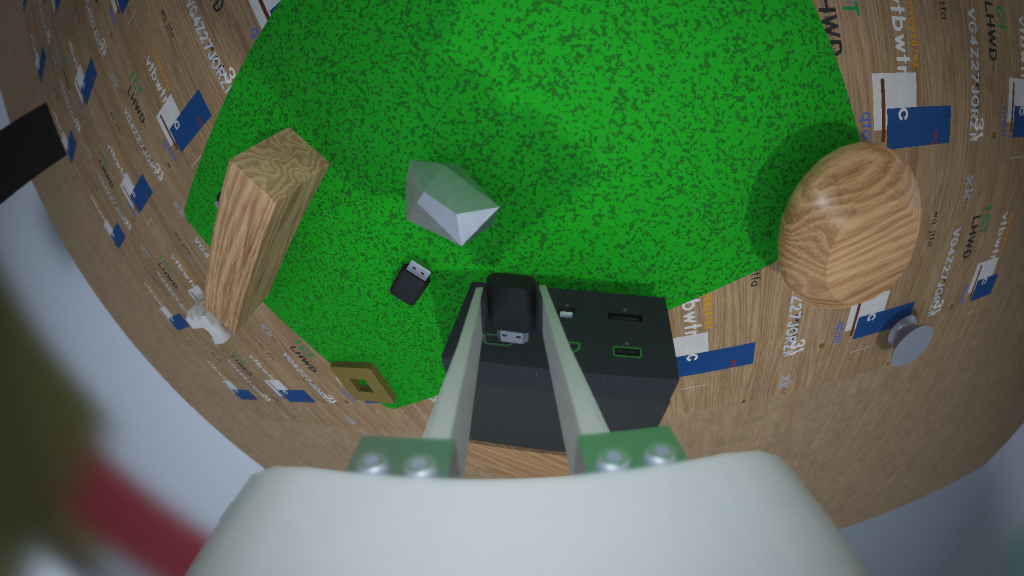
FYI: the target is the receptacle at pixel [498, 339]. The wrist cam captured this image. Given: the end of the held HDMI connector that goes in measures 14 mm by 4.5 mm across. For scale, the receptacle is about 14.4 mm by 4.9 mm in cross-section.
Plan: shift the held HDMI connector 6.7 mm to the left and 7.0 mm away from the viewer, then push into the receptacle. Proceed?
Yes. It's already straight, so go ahead.
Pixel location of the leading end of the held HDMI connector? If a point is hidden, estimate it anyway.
(512, 339)
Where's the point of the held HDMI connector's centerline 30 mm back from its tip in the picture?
(510, 287)
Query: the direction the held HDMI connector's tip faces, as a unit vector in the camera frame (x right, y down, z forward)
[0.02, 0.79, 0.62]
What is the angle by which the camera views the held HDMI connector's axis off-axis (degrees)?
44°
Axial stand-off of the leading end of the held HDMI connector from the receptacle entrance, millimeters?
7.1 mm
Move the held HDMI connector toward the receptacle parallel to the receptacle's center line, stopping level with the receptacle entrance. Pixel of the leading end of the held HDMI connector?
(513, 349)
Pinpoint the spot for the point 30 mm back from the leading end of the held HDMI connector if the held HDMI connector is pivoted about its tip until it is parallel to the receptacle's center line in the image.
(510, 287)
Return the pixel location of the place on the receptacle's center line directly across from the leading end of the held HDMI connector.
(497, 329)
